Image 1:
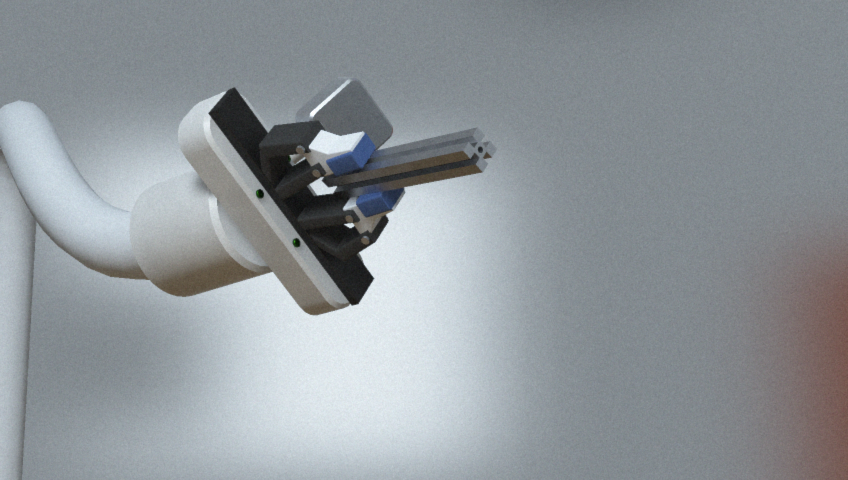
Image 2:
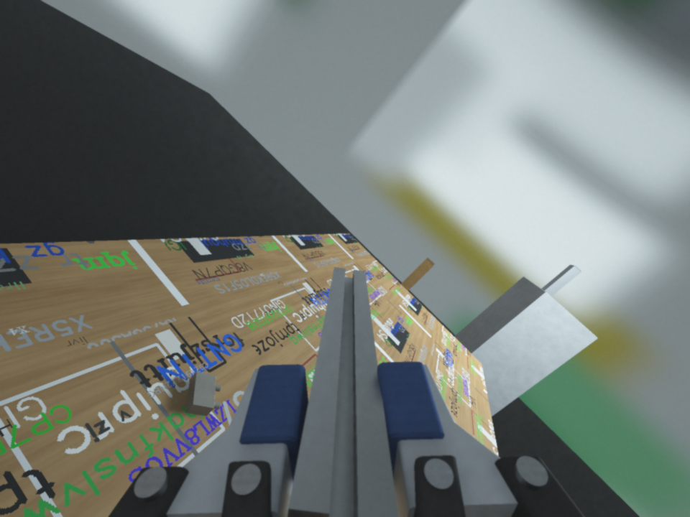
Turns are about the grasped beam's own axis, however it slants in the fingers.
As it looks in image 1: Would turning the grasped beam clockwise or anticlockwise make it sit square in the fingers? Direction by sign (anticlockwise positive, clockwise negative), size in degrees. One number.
-8.4
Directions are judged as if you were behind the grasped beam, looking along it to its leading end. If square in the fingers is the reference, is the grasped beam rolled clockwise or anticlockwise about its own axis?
clockwise
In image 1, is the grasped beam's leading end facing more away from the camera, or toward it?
toward
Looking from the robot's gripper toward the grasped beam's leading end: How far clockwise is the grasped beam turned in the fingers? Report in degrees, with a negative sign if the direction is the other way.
8.4
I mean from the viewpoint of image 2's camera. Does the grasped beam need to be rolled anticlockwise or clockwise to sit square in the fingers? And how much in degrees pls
anticlockwise, 8.4 degrees
